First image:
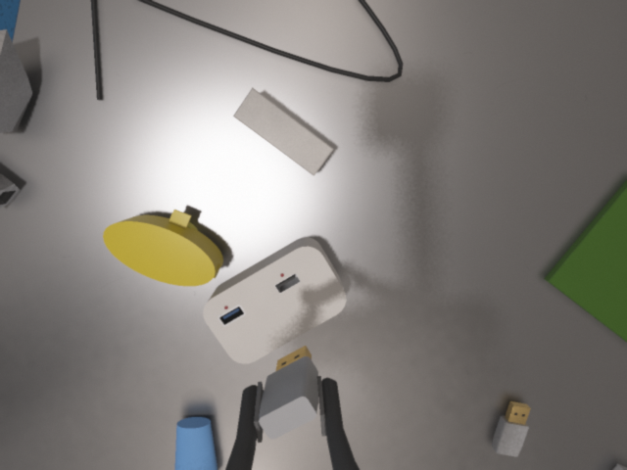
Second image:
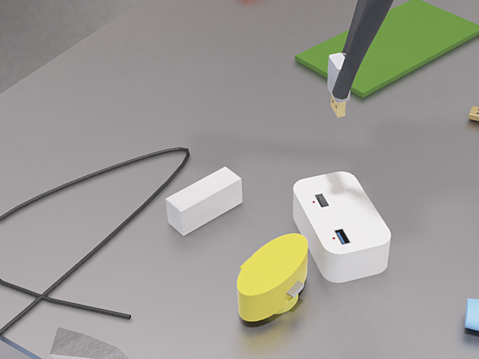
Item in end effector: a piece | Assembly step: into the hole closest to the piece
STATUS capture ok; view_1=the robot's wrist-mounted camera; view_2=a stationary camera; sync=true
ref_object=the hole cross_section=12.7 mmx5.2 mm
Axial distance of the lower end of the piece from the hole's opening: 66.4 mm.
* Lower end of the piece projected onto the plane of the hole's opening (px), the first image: (296, 295)
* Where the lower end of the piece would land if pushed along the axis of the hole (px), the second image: (333, 197)
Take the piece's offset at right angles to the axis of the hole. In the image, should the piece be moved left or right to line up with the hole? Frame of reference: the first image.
Left
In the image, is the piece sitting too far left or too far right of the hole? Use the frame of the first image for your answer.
Right
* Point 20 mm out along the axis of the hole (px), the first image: (286, 296)
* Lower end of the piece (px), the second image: (337, 111)
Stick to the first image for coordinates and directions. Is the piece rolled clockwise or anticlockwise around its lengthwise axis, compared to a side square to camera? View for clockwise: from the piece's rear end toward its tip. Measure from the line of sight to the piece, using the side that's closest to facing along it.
Anticlockwise
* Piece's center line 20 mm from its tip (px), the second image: (338, 82)
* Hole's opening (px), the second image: (321, 200)
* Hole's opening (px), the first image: (287, 283)
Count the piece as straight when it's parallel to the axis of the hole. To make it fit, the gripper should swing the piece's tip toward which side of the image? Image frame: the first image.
Left
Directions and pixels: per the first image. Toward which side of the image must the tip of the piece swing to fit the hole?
Left
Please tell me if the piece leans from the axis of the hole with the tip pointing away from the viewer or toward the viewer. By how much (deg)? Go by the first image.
0.3 deg away
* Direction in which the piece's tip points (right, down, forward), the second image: [0.05, 0.74, 0.67]
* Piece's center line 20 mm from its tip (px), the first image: (291, 388)
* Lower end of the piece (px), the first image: (294, 357)
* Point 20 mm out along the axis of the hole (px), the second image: (322, 176)
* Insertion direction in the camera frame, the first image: [-0.05, -0.18, 0.98]
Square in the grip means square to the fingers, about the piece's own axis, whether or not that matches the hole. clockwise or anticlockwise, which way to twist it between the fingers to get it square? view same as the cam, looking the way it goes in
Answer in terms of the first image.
clockwise
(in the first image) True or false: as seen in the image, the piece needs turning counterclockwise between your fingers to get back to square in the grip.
False
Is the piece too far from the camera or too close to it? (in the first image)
Too far from the camera, by 6 mm.
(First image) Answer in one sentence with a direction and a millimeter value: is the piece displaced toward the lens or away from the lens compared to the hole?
It is displaced 6 mm away from the lens.
